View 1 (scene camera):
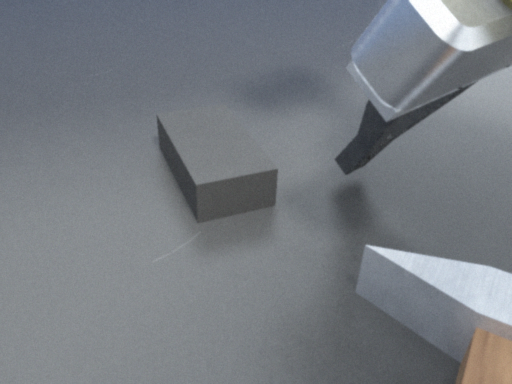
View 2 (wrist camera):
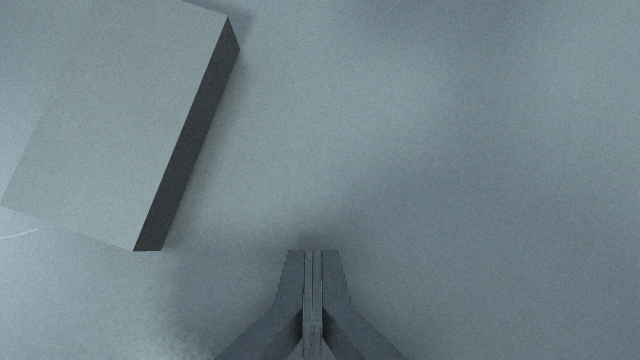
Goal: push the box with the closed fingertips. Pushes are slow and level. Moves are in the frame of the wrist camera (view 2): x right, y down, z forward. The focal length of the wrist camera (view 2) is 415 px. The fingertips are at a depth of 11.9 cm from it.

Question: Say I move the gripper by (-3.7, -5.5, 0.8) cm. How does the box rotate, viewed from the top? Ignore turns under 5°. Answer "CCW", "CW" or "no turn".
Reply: CCW

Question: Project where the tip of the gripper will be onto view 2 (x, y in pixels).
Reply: (193, 81)

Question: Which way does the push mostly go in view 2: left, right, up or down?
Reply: up

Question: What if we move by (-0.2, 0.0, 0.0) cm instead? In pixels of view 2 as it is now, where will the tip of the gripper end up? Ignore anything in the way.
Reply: (306, 265)
